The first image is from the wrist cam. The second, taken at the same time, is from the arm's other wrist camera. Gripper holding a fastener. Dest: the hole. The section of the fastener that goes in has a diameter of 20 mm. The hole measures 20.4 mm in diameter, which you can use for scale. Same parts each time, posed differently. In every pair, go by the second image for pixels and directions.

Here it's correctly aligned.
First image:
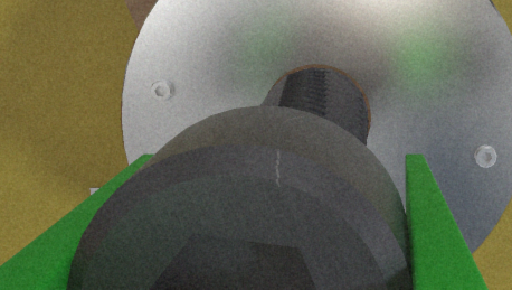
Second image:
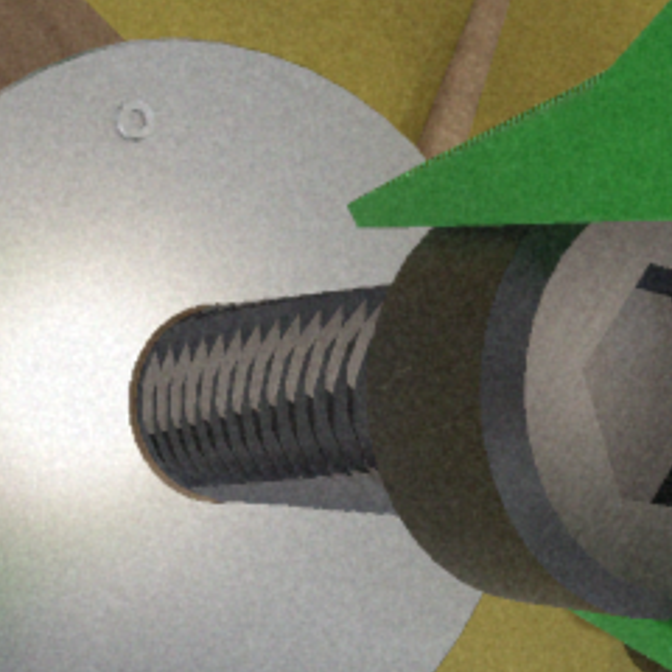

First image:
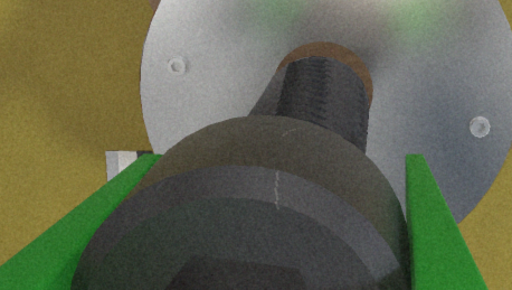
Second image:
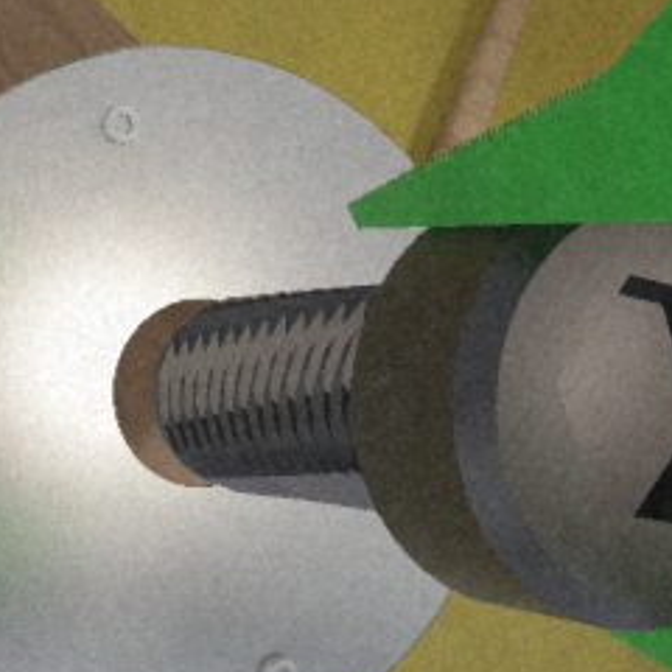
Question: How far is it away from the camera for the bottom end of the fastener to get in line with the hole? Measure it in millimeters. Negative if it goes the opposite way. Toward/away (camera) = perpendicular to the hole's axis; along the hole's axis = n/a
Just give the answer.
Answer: 0.0
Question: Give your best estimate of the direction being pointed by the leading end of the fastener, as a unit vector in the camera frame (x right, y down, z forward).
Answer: [-0.48, -0.05, 0.88]
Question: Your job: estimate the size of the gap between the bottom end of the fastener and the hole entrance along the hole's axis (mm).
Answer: 9.7 mm

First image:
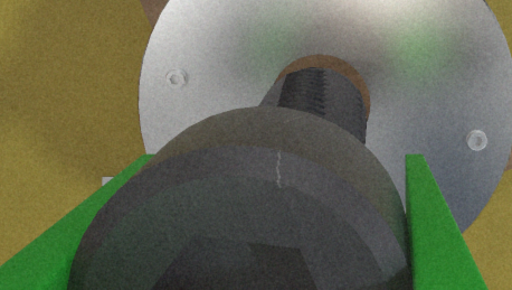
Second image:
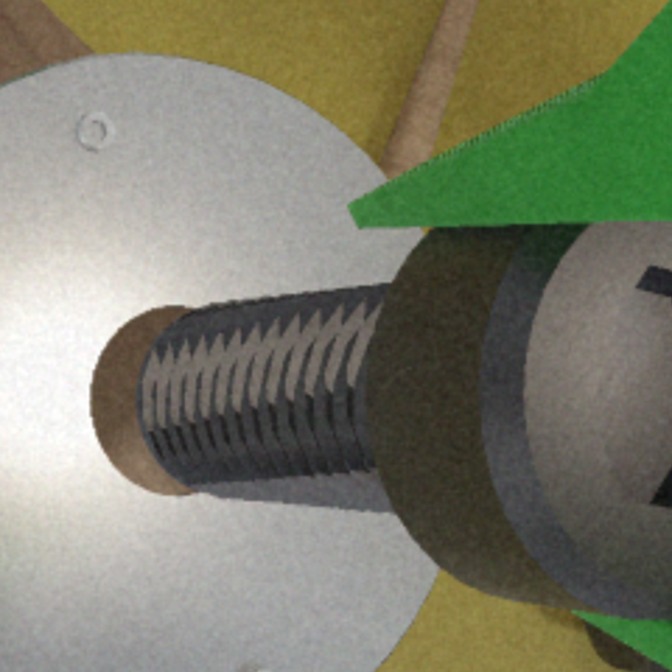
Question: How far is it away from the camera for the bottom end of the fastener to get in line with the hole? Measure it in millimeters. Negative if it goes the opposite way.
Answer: 0.0
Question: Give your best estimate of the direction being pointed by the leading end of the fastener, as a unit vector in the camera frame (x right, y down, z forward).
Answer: [-0.52, -0.03, 0.85]
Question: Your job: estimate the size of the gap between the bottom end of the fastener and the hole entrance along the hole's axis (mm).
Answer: 10.0 mm

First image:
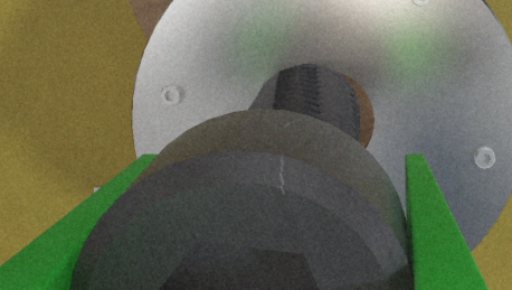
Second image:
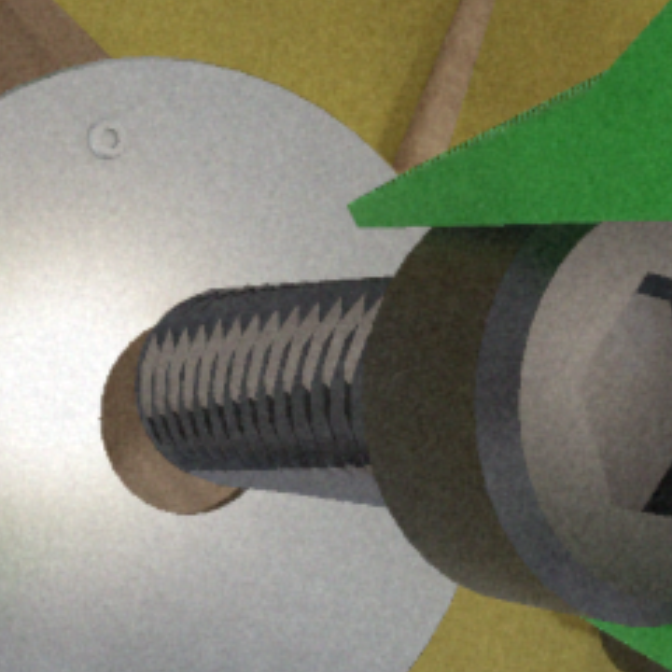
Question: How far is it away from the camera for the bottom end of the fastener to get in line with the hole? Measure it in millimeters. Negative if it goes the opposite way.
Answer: -1.2
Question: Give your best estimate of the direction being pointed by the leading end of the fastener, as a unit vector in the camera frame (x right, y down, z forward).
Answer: [-0.52, -0.06, 0.85]
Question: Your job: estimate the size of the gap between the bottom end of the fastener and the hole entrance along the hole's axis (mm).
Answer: 4.4 mm
